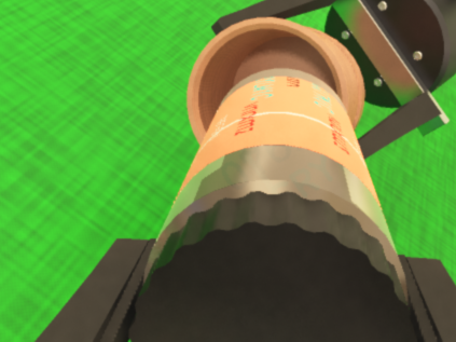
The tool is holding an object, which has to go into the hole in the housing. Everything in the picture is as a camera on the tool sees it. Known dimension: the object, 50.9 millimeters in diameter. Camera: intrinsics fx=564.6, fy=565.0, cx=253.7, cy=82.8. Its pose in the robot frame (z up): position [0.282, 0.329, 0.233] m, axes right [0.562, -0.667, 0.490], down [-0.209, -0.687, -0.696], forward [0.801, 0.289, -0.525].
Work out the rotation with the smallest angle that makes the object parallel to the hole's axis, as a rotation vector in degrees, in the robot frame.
[-6, 1, -15]
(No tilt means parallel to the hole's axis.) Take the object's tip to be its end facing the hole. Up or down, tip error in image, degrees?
Up 12°
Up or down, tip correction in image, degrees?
Down 12°
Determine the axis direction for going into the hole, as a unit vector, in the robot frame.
[0.92, 0.12, -0.37]
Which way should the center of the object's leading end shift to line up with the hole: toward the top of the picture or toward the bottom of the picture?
Up
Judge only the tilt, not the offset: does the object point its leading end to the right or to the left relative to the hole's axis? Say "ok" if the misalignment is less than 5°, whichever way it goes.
Left
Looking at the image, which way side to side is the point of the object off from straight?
Left
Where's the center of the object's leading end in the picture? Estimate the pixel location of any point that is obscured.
(281, 134)
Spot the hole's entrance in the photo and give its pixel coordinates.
(264, 100)
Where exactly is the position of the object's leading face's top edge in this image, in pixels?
(281, 72)
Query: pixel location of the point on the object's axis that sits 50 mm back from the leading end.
(279, 188)
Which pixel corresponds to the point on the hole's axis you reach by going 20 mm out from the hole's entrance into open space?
(251, 102)
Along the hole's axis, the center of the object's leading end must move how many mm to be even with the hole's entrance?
Can't tell exactly when looking along the axis: about 7 to 30 mm. A side view would help.
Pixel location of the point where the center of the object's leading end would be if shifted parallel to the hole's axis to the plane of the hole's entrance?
(289, 130)
